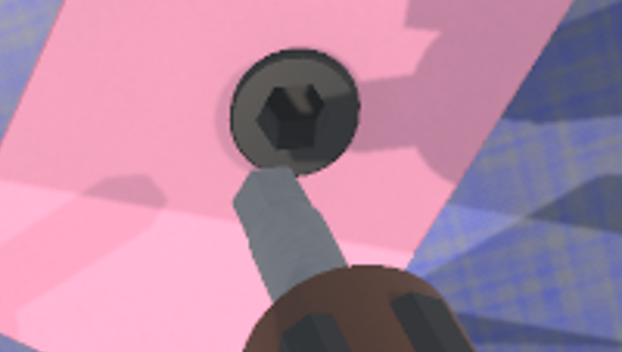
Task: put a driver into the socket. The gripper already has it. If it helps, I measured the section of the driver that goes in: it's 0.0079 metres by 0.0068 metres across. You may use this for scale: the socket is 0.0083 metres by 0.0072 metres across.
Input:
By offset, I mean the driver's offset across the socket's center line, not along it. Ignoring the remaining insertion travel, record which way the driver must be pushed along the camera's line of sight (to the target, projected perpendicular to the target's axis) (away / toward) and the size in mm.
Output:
Toward, 3.6 mm

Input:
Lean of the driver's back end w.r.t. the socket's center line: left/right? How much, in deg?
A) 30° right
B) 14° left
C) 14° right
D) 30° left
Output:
C

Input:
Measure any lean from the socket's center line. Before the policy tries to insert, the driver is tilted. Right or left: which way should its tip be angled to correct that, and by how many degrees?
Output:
Right, 14 degrees

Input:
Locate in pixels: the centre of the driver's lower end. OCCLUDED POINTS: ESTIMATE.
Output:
x=268, y=196

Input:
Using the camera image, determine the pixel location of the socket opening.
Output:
x=293, y=117

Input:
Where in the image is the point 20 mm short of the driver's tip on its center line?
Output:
x=308, y=281

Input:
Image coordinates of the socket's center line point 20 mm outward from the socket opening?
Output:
x=285, y=183

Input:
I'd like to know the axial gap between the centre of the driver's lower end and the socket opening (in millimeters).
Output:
14.7

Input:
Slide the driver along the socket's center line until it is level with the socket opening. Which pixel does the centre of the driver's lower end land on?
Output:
x=275, y=148

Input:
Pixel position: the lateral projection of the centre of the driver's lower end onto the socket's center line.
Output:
x=287, y=164
